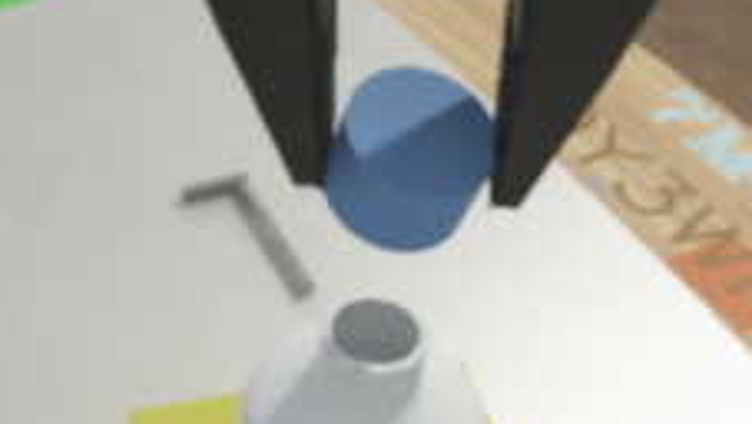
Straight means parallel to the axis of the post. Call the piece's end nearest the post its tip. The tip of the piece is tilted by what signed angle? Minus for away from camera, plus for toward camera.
-17°
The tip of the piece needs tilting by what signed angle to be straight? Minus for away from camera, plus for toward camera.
+17°
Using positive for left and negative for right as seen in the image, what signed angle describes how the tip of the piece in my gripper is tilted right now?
11°
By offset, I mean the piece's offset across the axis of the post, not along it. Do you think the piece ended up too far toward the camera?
No
